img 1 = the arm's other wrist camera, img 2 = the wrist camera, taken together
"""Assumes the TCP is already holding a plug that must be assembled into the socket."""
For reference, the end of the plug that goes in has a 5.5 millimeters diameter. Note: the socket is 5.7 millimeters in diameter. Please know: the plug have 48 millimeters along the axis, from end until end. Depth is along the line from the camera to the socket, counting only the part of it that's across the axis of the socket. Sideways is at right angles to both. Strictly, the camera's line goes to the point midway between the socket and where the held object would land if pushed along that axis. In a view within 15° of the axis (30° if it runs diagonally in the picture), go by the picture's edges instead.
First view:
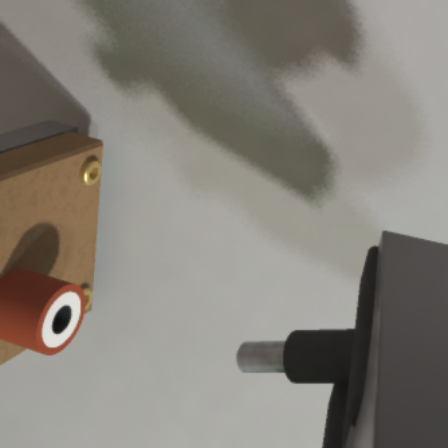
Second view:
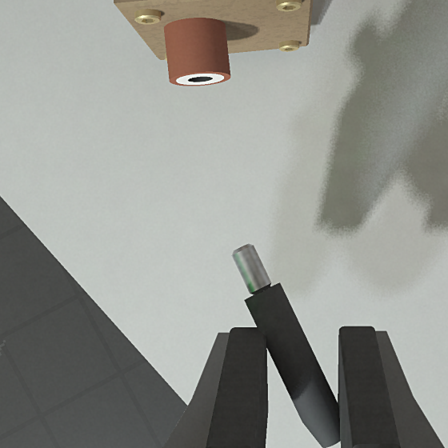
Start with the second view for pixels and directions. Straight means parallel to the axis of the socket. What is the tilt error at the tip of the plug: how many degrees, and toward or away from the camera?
4° away from the camera
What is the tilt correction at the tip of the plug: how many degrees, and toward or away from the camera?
4° toward the camera
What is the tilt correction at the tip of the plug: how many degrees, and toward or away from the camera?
4° toward the camera
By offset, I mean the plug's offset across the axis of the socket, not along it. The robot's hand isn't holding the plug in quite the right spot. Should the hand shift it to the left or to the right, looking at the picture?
It should shift it to the left.
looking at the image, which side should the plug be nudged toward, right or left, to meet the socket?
left
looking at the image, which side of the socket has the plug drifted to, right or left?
right
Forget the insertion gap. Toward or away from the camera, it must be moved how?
Away from the camera
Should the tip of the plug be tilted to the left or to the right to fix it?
The tip should be tilted to the right.
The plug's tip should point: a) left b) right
b
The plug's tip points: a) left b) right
a
